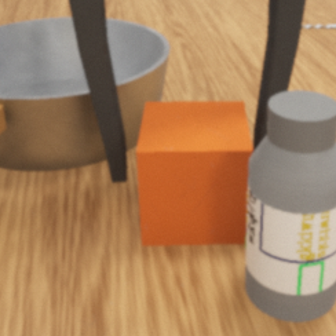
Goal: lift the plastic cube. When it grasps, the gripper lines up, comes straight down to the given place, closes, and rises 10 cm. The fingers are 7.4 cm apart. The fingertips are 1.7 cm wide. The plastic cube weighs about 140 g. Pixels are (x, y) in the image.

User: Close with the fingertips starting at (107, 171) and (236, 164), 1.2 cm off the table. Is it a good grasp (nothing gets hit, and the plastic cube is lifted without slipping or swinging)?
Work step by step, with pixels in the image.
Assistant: Way in: a finger hits the plastic cube at (239, 106).
Answer: No
